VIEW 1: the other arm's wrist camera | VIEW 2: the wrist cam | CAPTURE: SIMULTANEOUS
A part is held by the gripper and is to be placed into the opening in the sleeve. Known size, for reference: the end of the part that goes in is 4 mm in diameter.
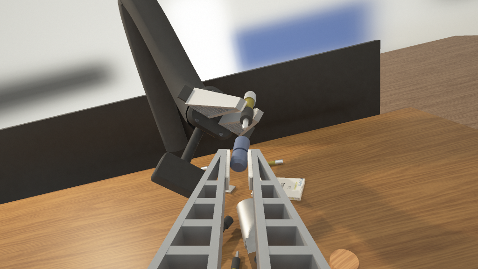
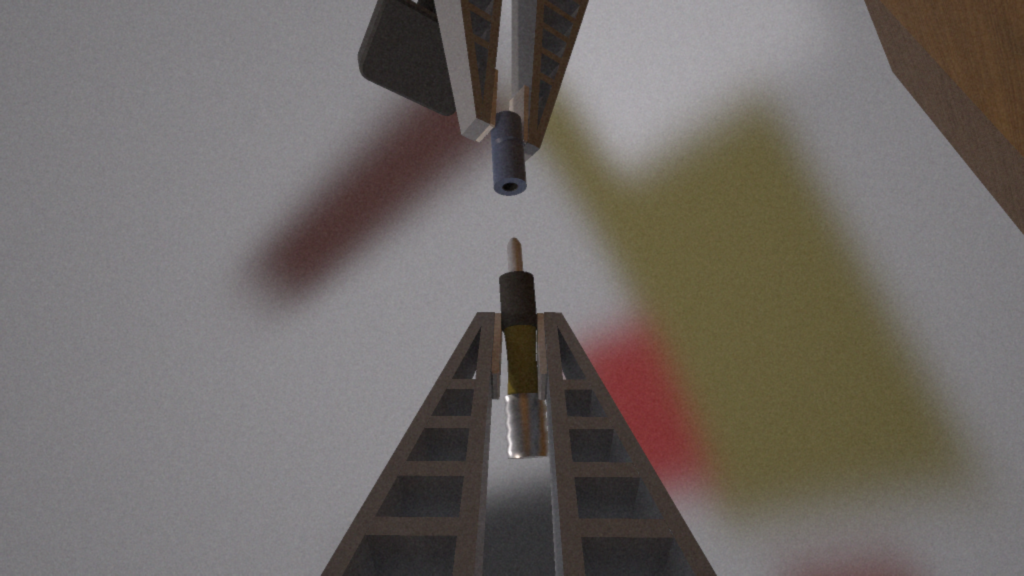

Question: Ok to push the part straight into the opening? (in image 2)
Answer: Yes. It's lined up and straight, so guide it straight in.

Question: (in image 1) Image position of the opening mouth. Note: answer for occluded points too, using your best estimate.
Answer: (242, 142)

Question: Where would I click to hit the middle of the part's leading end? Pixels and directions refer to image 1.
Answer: (244, 128)

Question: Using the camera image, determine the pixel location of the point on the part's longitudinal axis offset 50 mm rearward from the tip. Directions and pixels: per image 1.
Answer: (249, 98)

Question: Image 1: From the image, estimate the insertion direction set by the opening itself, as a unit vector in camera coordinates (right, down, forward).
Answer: [-0.11, 0.53, -0.84]

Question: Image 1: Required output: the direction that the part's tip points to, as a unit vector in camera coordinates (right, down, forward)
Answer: [-0.11, 0.53, -0.84]

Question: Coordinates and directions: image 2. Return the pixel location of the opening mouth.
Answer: (510, 187)

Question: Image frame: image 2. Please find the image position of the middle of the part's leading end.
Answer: (513, 239)

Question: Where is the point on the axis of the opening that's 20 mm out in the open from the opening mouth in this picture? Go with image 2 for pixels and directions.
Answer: (514, 251)

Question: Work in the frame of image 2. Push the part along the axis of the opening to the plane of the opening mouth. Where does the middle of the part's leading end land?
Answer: (510, 186)

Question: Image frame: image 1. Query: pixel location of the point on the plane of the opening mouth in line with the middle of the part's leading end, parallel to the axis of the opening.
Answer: (242, 142)
